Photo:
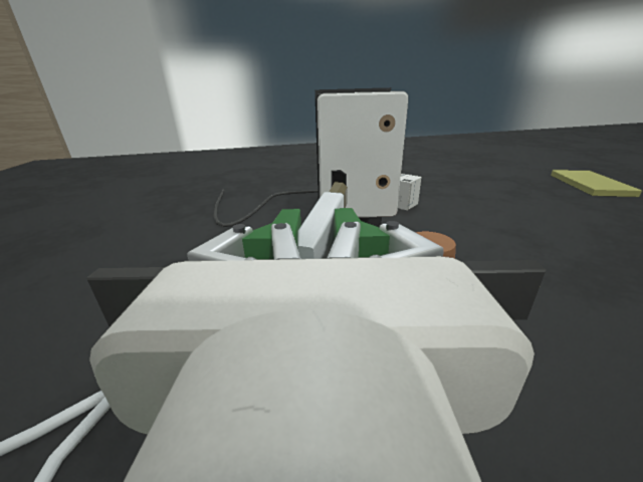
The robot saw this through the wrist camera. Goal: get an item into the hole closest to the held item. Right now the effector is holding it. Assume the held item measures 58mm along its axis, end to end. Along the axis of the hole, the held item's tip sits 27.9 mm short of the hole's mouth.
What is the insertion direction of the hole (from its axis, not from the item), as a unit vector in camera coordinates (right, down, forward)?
[0.01, -0.45, 0.89]
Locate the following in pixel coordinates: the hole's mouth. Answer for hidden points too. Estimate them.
(338, 182)
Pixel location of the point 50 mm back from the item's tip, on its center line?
(312, 246)
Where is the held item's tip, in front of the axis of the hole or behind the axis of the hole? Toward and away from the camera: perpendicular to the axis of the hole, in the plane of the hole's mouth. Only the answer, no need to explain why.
In front
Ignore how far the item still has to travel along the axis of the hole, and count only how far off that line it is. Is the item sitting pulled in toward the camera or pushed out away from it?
Pulled in toward the camera, 1.4 mm.
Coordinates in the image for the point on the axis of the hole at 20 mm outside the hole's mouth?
(340, 192)
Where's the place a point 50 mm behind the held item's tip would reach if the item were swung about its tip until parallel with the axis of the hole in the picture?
(348, 233)
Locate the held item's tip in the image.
(341, 194)
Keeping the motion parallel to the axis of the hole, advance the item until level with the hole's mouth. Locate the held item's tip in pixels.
(338, 180)
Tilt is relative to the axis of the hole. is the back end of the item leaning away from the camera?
yes
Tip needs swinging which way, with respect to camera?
Away from the camera.
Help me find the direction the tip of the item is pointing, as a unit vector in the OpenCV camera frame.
[0.29, -0.56, 0.78]
